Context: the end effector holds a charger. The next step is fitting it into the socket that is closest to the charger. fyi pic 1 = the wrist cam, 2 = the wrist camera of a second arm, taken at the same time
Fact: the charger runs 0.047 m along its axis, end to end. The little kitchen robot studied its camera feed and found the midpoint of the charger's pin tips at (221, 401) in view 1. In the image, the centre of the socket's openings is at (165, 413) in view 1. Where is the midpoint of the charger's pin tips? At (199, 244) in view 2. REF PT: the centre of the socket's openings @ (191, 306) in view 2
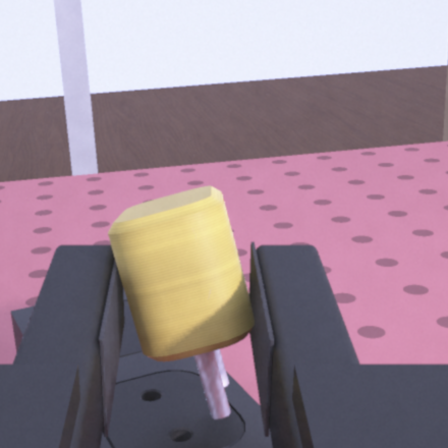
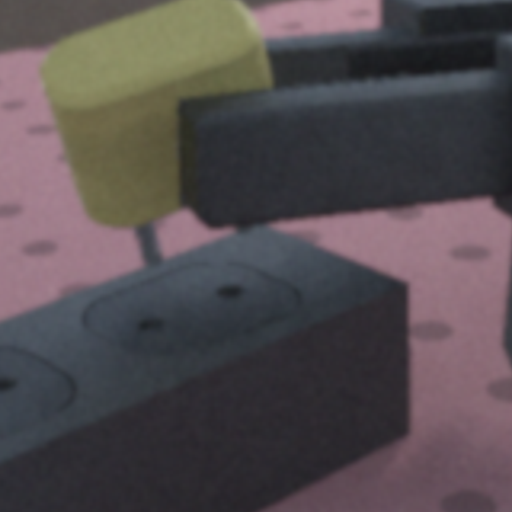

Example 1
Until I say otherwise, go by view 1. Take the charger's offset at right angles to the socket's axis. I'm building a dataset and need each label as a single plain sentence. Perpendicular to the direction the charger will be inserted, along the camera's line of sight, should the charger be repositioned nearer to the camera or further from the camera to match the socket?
It should be repositioned further from the camera.
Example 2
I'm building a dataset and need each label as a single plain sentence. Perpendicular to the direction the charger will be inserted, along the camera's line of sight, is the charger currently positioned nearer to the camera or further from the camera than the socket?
It is positioned nearer to the camera.
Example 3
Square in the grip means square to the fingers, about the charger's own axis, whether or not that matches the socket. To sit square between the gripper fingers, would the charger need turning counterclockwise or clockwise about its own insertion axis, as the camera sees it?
Counterclockwise
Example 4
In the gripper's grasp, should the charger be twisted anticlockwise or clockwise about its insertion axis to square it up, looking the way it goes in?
Anticlockwise
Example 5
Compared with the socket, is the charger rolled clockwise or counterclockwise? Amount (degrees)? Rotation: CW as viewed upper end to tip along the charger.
Clockwise, 23°
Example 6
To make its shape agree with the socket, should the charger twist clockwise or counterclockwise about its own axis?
Counterclockwise
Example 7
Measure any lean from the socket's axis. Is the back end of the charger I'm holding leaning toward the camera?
No.
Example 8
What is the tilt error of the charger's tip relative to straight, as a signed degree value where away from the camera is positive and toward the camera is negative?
-12°
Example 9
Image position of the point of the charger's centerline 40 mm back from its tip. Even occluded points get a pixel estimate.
(174, 233)
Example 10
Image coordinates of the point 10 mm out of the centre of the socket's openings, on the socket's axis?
(162, 377)
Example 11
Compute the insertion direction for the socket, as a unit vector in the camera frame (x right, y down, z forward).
[0.05, 0.94, 0.35]
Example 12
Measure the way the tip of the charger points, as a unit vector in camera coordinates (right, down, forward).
[0.27, 0.95, 0.14]
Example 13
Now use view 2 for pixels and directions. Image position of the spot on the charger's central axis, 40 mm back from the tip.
(154, 75)
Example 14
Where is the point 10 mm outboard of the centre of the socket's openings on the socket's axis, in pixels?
(188, 258)
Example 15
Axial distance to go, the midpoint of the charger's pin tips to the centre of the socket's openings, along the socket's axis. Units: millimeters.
6.3 mm
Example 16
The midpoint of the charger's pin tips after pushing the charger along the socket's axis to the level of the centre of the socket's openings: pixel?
(201, 274)
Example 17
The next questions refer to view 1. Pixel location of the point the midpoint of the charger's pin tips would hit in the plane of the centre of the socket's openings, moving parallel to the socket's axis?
(222, 424)
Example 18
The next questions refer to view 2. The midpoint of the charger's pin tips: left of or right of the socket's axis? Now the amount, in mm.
Right, 2.3 mm
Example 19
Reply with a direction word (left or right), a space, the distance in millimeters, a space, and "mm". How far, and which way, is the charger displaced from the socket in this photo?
right 2.3 mm
